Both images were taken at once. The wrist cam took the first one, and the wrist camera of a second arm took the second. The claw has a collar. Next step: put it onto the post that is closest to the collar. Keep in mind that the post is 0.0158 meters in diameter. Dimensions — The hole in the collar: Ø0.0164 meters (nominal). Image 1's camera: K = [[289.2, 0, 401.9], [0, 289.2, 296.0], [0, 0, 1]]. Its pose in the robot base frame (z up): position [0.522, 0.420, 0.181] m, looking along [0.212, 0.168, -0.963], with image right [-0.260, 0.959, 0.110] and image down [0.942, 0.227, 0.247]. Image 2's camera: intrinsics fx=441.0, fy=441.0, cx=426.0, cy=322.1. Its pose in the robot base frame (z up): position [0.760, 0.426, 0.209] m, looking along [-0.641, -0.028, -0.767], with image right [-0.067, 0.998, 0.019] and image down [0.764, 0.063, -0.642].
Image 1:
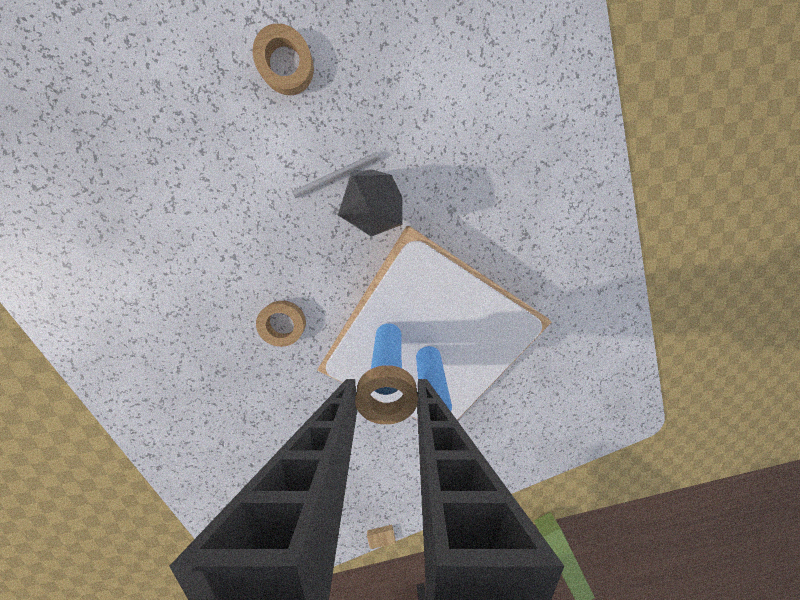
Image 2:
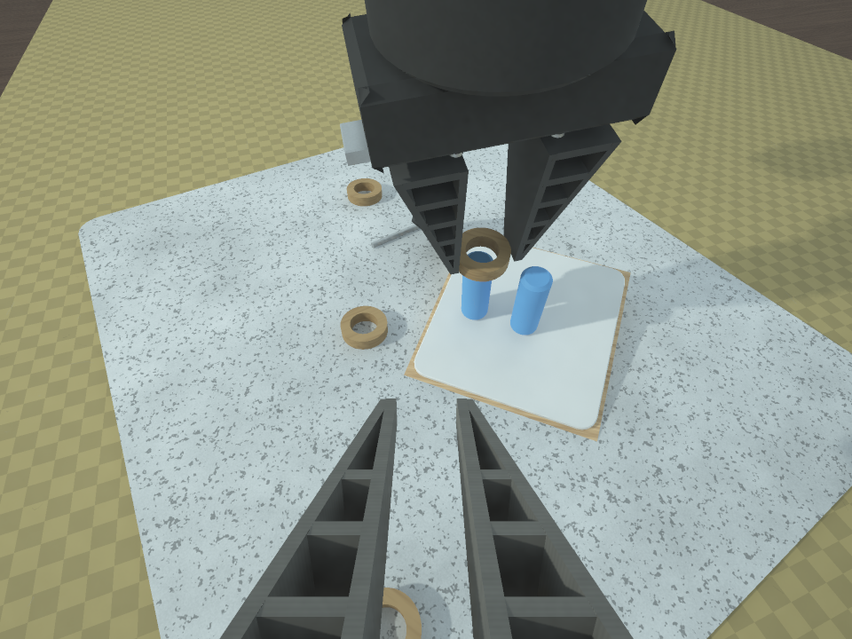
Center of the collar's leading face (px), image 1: (386, 389)
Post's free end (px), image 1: (385, 384)
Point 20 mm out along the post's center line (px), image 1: (383, 417)
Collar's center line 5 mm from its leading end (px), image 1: (386, 396)
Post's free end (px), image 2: (478, 260)
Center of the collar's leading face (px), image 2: (480, 259)
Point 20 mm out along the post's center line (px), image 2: (481, 234)
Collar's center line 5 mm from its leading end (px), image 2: (481, 252)
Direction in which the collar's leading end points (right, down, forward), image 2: [0.01, 0.49, 0.87]
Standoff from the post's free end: 2 mm
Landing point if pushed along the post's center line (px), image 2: (480, 261)
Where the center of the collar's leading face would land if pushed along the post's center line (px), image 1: (387, 386)
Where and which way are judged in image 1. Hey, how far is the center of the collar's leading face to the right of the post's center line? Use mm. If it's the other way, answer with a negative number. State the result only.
1
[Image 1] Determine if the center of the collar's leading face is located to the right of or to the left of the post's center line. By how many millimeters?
1 mm right
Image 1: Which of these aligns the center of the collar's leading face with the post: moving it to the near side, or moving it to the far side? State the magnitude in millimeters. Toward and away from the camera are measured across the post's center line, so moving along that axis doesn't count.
1 mm to the near side
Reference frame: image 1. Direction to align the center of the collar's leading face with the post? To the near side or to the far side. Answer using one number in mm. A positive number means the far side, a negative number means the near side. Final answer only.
-1
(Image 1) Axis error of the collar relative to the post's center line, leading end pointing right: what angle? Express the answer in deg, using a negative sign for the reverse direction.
-2.0
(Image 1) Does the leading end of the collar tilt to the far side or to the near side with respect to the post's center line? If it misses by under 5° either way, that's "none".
none
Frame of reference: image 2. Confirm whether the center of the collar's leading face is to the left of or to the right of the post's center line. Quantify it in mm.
1 mm right
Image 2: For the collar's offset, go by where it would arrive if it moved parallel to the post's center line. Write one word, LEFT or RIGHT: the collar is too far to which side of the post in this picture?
RIGHT
